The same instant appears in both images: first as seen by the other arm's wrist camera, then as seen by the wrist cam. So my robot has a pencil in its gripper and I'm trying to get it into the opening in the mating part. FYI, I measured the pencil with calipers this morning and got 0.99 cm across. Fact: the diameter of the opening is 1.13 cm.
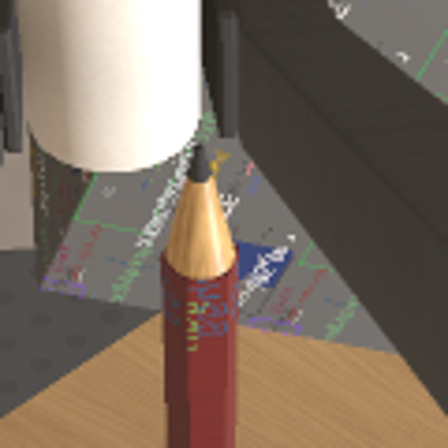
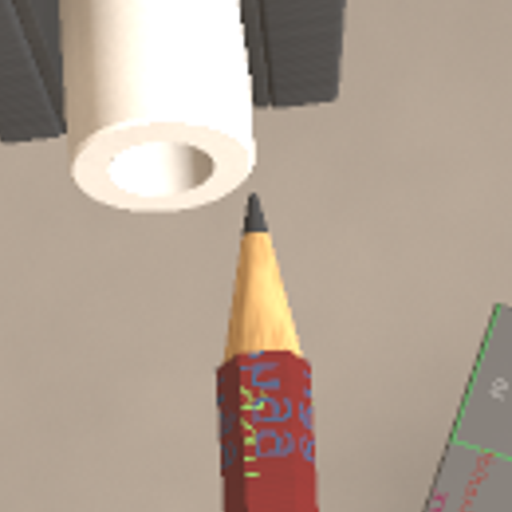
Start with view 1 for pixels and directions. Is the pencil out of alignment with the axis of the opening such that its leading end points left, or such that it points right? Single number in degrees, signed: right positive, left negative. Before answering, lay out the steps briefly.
Leading end at [199, 146]
50 mm back along its center line: [201, 413]
If it were straight, that would be at [201, 413]
The difference has a component of 0.0 px left
At about 7.3 px/mm, that's 0.0 / 7.3 = 0.0 mm
Its tail end leans asin(0.0 / 50) = 0° that way
Final answer: 0
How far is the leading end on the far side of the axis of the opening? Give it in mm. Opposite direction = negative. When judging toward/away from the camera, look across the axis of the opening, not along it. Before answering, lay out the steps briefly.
View 1: leading end at [199, 146], opening at [113, 113]
View 2: leading end at [253, 196], opening at [161, 169]
Let g be the gap along the axis, d the offset away from view 1's camera, and s the offset to the right in view 1
s ≈ 9.8 mm
In view 1 it looks 4.3 mm out along the axis: 0.74 g - 0.67 d + 0.03 s = 4.3
In view 2 it looks 2.9 mm out along the axis: 0.9 g + 0.43 d - 0.09 s = 2.9
Solving: g = 4.6 mm, d = -0.9 mm
Final answer: -0.9
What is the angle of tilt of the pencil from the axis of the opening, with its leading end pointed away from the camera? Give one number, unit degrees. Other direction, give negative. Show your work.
Leading end at [199, 146]
50 mm back along its center line: [201, 413]
If it were straight, that would be at [201, 413]
The difference has a component of 0.0 px toward the camera
At about 6.51 px/mm, that's 0.0 / 6.51 = 0.0 mm
Its tail end leans asin(0.0 / 50) = 0° that way
Final answer: 0
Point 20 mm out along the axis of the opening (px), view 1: [120, 233]
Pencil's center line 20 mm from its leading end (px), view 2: [263, 388]
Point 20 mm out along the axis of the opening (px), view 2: [172, 358]
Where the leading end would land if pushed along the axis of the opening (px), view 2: [250, 151]
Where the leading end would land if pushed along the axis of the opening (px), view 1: [198, 116]
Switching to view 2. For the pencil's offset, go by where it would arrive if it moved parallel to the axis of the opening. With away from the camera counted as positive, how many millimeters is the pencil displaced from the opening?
-2.5 mm
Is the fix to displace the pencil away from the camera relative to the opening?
Yes
